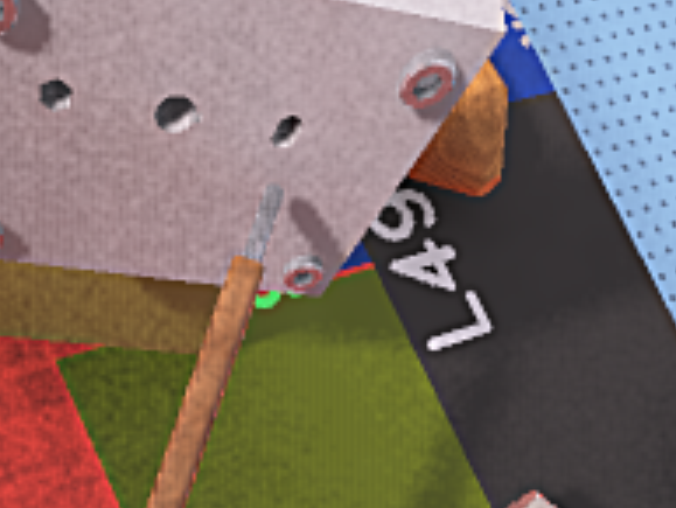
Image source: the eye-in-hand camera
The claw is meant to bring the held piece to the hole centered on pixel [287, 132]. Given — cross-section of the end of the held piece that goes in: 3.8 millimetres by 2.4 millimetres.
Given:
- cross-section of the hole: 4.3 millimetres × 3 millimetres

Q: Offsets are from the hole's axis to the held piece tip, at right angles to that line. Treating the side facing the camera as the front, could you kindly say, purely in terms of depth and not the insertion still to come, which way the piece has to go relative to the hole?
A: Toward the front

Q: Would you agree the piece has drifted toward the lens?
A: No

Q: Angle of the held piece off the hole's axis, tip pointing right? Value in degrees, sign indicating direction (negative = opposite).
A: 21

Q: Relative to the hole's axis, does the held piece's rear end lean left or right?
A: left

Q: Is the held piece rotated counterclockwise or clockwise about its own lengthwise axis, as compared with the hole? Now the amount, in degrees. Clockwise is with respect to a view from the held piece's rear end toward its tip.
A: Can't tell exactly from this view: probably between 15° clockwise and 16° counterclockwise. I'd look again from closer, or from another side.

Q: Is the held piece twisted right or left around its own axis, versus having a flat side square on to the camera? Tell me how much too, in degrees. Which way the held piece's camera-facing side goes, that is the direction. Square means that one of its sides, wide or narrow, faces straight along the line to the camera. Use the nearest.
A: Unclear from this view: somewhere between 7° left and 23° right. A closer look or another angle would help.

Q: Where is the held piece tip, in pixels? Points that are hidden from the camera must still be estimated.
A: (273, 194)

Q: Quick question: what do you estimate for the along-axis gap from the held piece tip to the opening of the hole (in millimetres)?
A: 2

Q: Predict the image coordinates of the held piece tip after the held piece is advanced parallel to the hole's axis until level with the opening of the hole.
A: (272, 177)

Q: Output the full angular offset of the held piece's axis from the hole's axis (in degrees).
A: 21
